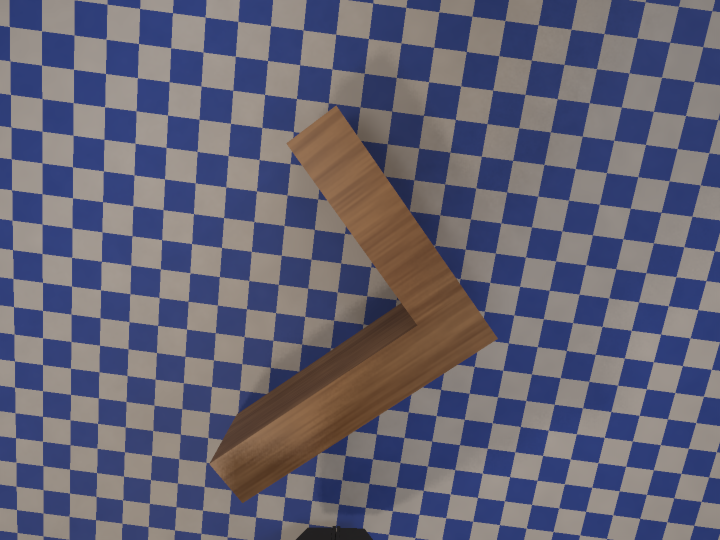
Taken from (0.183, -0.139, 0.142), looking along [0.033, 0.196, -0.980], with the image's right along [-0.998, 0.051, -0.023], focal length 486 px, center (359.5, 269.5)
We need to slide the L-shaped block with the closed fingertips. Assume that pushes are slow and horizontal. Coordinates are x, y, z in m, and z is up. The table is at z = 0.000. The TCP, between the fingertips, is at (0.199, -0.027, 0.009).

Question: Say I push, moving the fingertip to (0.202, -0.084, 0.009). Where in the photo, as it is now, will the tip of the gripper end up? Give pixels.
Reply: (312, 367)

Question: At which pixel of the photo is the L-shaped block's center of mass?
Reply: (361, 317)

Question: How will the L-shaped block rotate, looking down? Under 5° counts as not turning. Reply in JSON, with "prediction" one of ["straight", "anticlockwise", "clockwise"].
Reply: {"prediction": "clockwise"}
